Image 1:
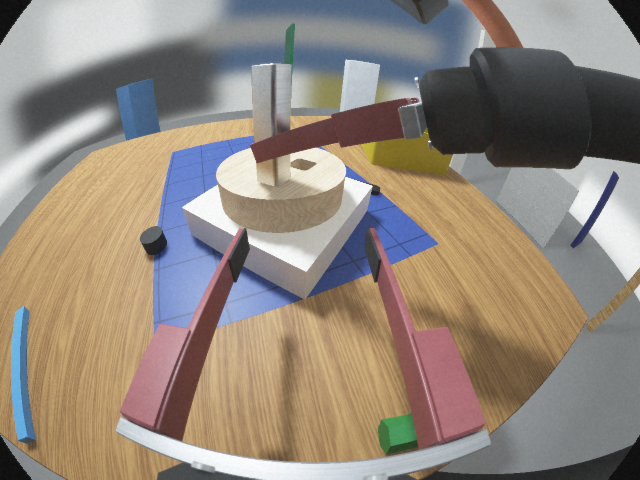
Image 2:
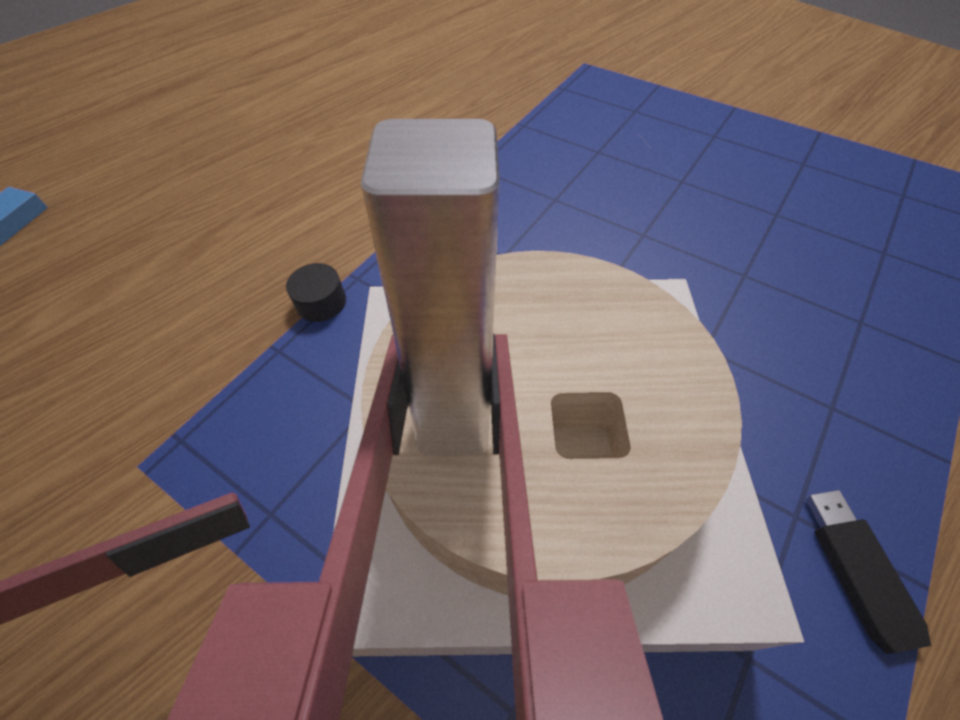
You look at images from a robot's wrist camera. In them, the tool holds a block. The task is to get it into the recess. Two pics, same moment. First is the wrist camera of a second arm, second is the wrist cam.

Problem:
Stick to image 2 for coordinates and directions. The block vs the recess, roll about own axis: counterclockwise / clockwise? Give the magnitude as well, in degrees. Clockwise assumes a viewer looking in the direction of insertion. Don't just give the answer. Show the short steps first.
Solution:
Across its bottom, its midline runs from [420, 423] to [486, 423]
Matched to the recess, that would run from [420, 423] to [486, 423]
So it's rolled about 0°
Final answer: 0°
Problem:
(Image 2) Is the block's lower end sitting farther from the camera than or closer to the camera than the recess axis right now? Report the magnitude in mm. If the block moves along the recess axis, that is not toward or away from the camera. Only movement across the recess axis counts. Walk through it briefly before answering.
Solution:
Image 2: bottom at [453, 423], recess at [589, 424]
Image 1: bottom at [274, 179], recess at [301, 164]
Let g be the gap along the axis, d the offset away from image 2's camera, and s the offset to the right in image 2
s ≈ -40.2 mm
In image 2 it looks -13.6 mm out along the axis: 0.48 g + 0.85 d + 0.24 s = -13.6
In image 1 it looks -12.4 mm out along the axis: 0.91 g + 0.26 d + 0.31 s = -12.4
Solving: g = 1.7 mm, d = -5.6 mm
Final answer: Closer, 5.6 mm
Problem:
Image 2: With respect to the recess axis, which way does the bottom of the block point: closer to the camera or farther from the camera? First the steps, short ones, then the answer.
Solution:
Bottom at [453, 423]
50 mm back along its center line: [444, 310]
If it were straight, that would be at [437, 317]
The difference has a component of 8.4 px farther from the camera
At about 3.7 px/mm, that's 8.4 / 3.7 = 2.3 mm
Its upper end leans asin(2.3 / 50) = 3° that way, so its bottom points closer to the camera
Final answer: Closer
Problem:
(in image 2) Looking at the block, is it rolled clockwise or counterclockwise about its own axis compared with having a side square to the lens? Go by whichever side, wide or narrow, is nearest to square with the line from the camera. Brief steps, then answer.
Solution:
Across its bottom, its midline runs from [420, 423] to [486, 423]
Square to the camera, that would run from [420, 426] to [486, 420]
So it's rolled about 5° clockwise
Final answer: Clockwise
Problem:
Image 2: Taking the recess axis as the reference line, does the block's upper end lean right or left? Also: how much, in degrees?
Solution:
Right, 1°
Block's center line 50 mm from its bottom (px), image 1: [271, 116]
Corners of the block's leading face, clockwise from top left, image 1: [256, 181], [272, 172], [291, 177], [276, 187]
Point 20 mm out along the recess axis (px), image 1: [302, 143]
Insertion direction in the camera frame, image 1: [-0.07, 0.73, 0.68]
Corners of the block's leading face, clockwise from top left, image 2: [422, 395], [485, 395], [486, 453], [418, 453]
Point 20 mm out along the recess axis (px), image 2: [601, 390]
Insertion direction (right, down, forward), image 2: [0.02, 0.56, 0.83]
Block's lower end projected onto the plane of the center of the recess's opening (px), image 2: [453, 426]
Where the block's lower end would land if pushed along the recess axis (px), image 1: [274, 181]
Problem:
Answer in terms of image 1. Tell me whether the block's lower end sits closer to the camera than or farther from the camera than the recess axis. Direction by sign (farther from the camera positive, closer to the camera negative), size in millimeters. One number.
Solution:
-33.3
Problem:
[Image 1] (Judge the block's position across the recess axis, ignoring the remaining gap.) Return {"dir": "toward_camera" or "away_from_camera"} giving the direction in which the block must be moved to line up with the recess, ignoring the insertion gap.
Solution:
{"dir": "away_from_camera"}
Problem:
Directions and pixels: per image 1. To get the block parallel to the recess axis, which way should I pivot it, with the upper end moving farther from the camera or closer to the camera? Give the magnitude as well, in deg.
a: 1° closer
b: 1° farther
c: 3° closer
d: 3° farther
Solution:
c
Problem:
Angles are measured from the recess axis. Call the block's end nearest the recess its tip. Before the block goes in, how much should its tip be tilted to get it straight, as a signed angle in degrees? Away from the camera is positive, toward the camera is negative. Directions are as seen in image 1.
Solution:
+3°
